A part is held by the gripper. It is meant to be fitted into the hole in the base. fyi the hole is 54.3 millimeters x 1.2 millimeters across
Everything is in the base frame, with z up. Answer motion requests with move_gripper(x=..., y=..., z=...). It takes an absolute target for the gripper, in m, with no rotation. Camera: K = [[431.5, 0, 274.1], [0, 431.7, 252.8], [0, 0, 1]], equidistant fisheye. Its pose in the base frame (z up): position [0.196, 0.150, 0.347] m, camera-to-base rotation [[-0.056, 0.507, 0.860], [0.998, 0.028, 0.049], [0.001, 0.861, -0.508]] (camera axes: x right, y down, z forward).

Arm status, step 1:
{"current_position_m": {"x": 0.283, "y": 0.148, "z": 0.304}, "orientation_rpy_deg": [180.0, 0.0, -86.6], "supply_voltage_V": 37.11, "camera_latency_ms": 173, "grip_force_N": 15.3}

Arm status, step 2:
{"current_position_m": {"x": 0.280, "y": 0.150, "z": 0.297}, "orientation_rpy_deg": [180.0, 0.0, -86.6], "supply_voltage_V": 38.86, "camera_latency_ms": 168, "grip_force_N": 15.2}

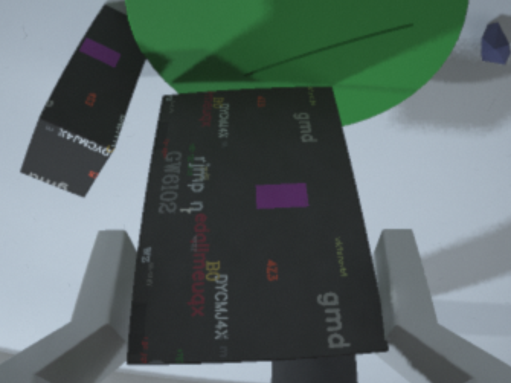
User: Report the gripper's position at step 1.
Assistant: {"x": 0.283, "y": 0.148, "z": 0.304}

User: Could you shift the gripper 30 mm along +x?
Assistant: move_gripper(x=0.310, y=0.150, z=0.297)

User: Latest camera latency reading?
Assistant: 168 ms
